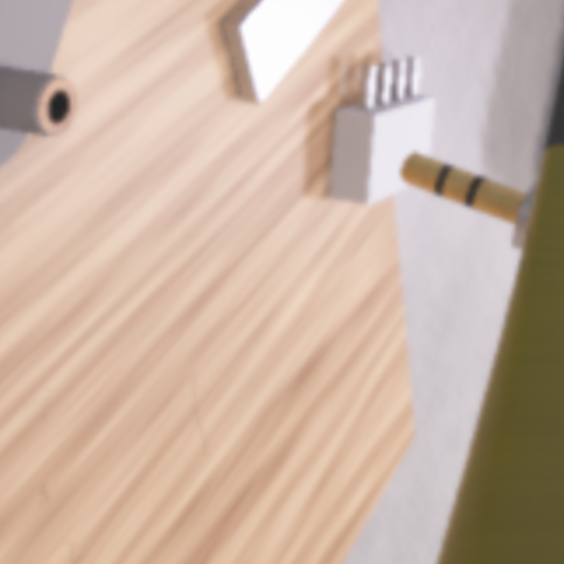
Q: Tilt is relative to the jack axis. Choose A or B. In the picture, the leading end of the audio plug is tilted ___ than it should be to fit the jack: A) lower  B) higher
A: B
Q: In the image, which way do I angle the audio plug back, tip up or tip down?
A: Tip down
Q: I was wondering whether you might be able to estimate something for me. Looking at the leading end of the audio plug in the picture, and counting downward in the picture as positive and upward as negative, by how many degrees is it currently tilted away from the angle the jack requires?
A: -11°
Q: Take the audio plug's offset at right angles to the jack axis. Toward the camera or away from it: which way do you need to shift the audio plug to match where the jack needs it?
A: Toward
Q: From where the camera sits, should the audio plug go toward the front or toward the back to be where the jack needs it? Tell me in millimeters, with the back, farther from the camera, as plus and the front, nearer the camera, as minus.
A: -1.6 mm
